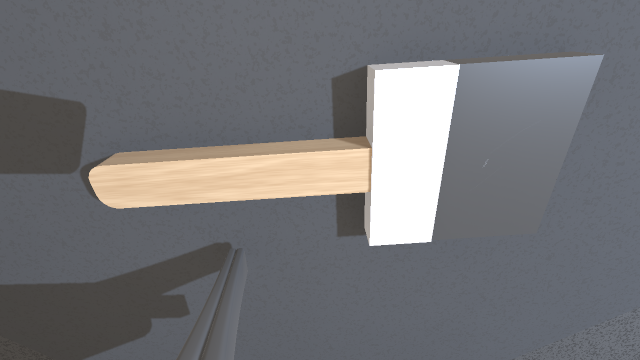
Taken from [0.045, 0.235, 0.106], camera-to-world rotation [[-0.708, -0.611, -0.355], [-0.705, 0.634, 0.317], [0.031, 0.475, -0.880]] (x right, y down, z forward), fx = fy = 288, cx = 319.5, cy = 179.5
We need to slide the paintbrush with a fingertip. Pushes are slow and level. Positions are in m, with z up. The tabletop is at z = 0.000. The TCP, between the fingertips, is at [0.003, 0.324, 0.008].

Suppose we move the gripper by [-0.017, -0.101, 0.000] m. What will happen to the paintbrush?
It slides along with almost no turn.

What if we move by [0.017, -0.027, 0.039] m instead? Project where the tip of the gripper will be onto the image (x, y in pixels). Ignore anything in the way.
[218, 273]

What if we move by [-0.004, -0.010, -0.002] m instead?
[259, 248]
